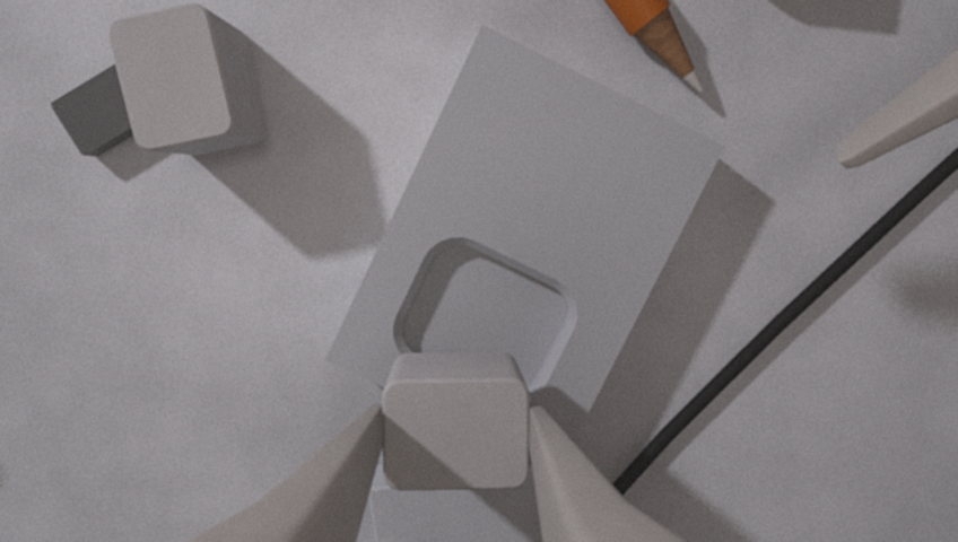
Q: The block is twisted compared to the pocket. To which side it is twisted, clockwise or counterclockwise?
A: Counterclockwise

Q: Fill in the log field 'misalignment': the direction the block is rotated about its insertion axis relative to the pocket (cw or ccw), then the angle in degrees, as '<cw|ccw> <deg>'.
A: ccw 26

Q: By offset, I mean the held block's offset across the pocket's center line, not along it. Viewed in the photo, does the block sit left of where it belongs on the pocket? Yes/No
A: Yes

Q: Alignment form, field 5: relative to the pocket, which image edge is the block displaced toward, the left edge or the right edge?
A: Left edge

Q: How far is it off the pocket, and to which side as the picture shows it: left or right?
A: 7.0 mm to the left

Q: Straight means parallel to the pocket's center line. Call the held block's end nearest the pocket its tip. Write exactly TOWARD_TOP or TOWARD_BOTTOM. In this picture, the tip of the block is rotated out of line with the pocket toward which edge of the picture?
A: TOWARD_BOTTOM

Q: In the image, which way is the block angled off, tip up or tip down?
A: Tip down

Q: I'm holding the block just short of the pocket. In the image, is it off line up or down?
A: down

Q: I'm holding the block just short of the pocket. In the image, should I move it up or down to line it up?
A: up
